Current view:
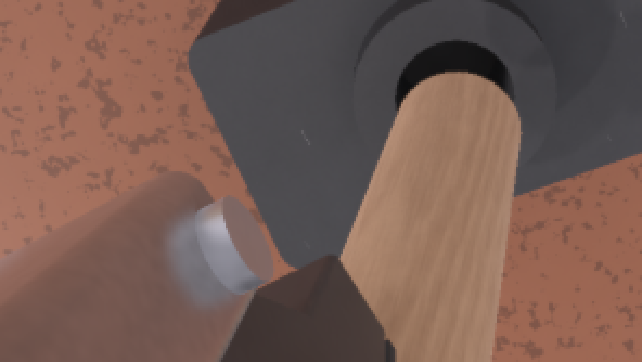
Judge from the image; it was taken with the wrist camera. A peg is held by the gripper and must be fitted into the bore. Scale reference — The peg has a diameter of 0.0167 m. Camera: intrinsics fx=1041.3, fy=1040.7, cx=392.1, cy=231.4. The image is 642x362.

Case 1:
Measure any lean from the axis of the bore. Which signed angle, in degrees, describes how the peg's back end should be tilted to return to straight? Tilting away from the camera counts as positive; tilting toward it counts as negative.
-2°

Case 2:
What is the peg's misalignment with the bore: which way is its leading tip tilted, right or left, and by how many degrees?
Right, 10 degrees

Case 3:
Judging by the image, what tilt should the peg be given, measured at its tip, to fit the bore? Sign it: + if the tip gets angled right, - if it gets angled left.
-10°
